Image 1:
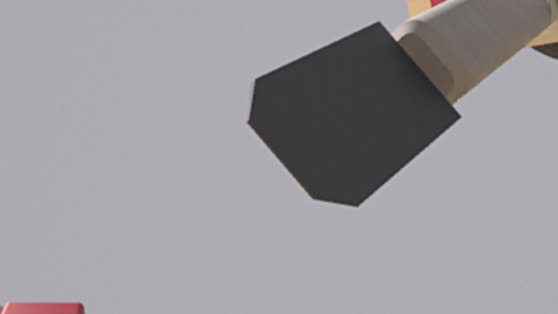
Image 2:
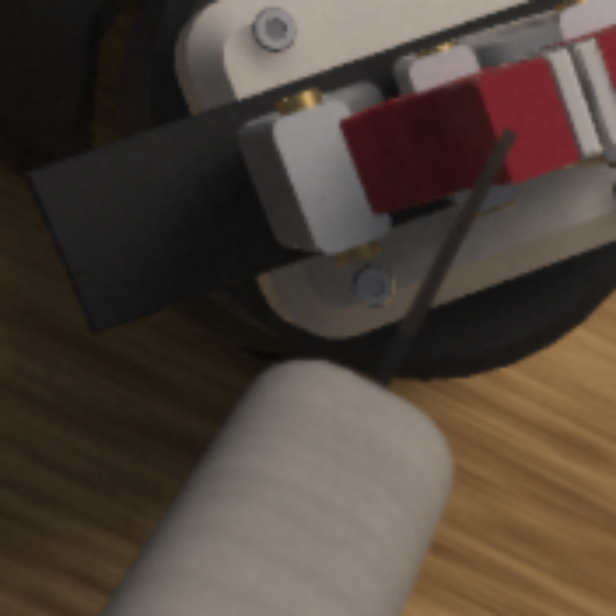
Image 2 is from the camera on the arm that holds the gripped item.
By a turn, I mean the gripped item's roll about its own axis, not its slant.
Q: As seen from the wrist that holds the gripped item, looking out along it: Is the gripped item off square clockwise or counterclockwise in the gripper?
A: Clockwise
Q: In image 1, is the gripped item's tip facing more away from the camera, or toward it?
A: Toward
